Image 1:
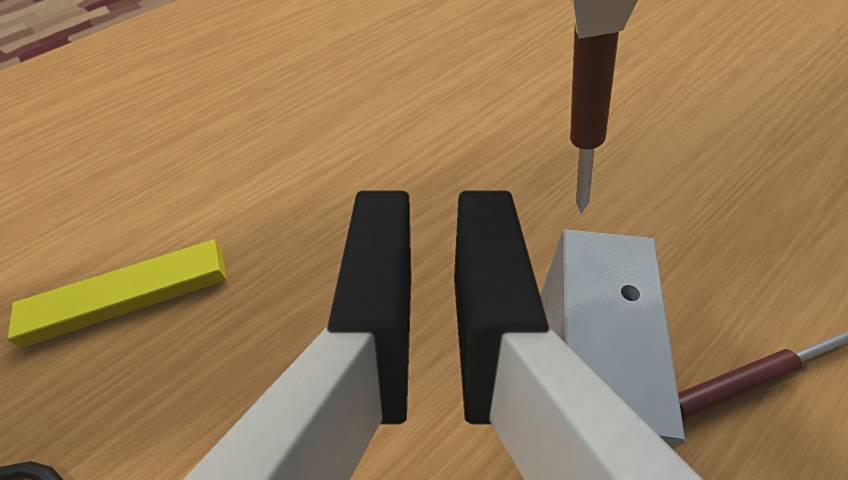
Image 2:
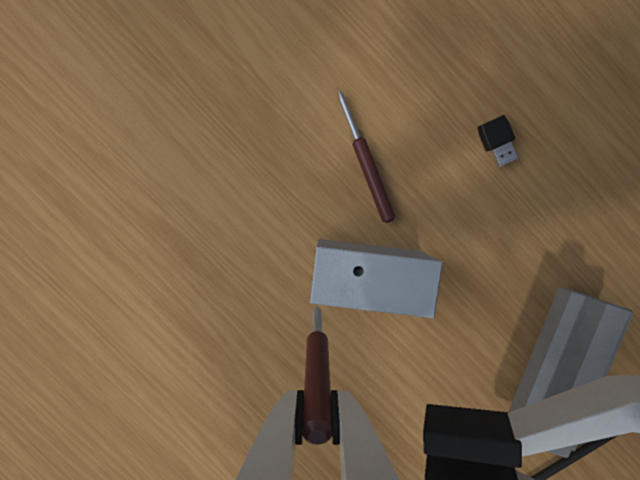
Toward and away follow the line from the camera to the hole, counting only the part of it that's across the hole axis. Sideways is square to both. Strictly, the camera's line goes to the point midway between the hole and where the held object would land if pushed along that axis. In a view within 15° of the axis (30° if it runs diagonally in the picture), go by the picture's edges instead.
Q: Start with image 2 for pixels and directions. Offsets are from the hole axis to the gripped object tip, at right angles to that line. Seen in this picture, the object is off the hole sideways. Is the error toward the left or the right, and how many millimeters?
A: Toward the left, 21.9 mm
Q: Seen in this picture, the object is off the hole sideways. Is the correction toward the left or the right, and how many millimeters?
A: Toward the right, 21.9 mm
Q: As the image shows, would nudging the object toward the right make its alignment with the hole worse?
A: No
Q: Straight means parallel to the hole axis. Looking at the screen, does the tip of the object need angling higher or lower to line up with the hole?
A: Lower
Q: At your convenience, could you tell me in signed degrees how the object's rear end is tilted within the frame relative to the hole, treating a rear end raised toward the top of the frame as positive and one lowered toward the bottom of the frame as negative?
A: -11°
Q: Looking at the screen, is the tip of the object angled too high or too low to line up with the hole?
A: Too high
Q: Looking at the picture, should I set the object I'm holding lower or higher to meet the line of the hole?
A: higher
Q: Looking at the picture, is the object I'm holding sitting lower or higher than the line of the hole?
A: lower
